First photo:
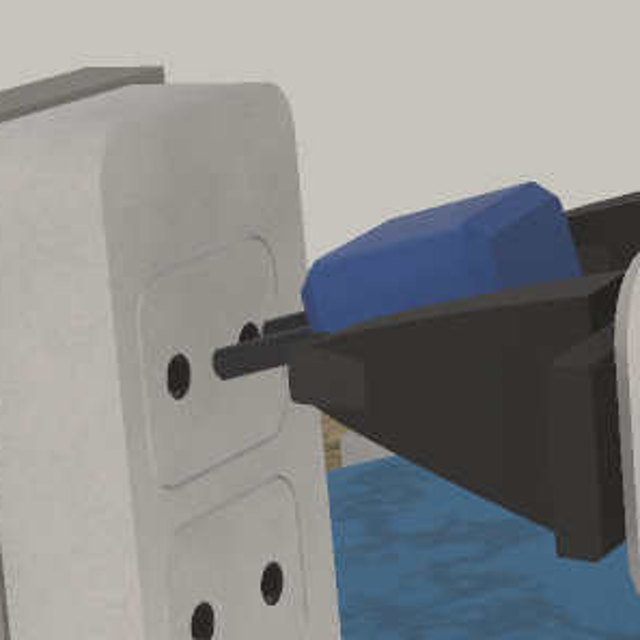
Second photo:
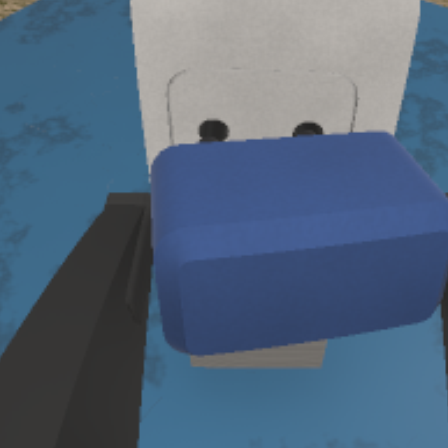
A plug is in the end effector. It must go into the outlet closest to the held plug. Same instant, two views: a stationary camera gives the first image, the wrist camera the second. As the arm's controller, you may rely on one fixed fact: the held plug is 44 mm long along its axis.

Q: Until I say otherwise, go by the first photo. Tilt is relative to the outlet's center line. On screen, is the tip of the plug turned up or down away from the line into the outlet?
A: down

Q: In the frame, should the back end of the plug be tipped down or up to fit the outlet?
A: down

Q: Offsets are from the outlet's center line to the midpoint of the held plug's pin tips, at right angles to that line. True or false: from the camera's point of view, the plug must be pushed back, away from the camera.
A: True

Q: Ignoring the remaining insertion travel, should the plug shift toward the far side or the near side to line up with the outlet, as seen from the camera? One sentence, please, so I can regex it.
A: It should shift toward the far side.

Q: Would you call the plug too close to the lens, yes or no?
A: Yes

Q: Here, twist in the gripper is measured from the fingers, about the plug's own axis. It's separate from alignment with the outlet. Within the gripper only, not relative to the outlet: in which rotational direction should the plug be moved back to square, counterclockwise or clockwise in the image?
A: Counterclockwise

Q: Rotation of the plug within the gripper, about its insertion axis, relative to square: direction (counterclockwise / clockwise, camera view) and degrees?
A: clockwise, 2°

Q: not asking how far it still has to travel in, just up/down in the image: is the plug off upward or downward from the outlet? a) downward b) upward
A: b

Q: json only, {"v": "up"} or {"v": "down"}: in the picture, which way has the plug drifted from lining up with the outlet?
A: {"v": "up"}

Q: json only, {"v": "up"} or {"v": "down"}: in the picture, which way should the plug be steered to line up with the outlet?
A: {"v": "down"}

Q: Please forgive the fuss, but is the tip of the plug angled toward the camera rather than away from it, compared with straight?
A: Yes
